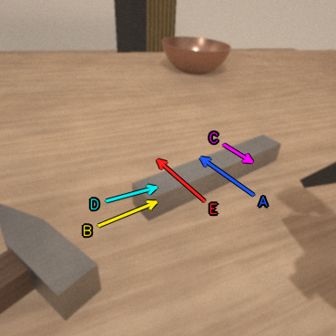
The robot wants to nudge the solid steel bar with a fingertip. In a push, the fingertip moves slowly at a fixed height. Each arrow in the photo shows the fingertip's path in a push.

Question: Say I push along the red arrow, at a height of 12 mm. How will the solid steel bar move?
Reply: It slides, and turns clockwise by about 35° (seen from above).
